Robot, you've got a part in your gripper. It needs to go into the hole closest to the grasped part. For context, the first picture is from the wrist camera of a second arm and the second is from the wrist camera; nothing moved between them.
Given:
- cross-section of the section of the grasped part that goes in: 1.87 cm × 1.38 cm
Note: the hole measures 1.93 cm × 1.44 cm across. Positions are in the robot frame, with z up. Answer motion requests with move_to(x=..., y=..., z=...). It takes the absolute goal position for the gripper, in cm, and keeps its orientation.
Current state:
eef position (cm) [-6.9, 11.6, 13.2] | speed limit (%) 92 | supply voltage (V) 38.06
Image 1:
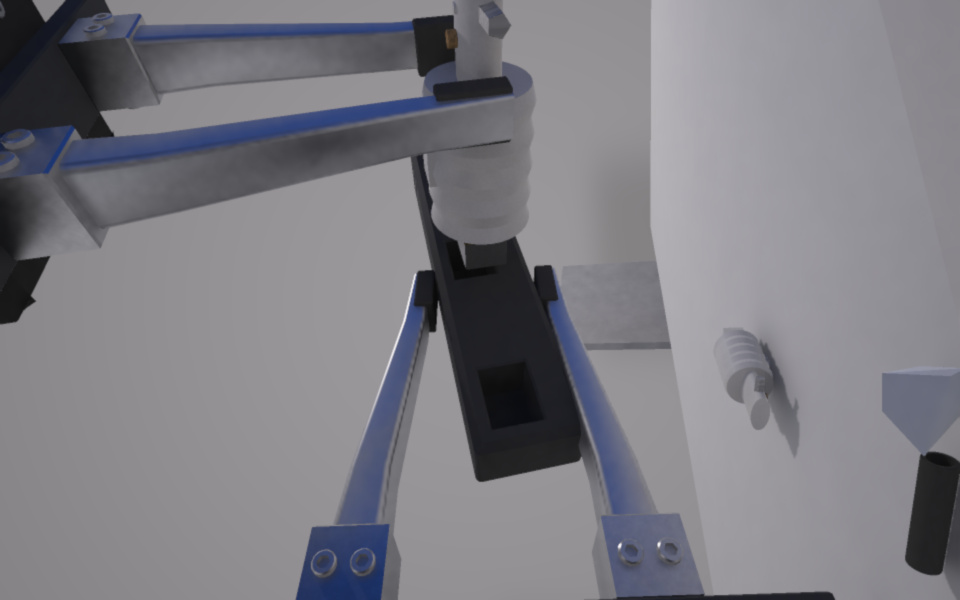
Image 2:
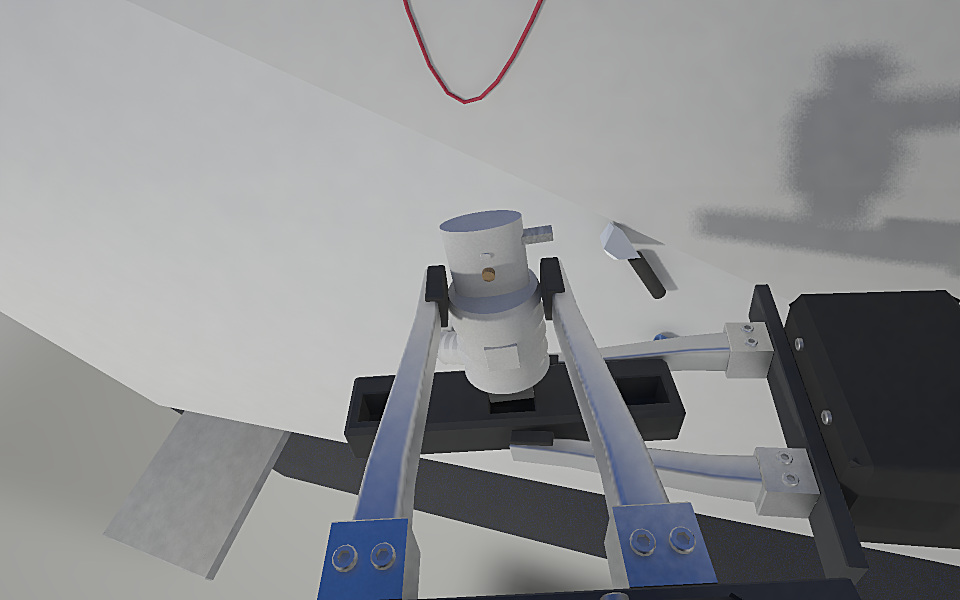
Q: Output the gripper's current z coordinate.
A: 13.2
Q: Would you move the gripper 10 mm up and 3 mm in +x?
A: move_to(x=-6.6, y=11.6, z=14.2)
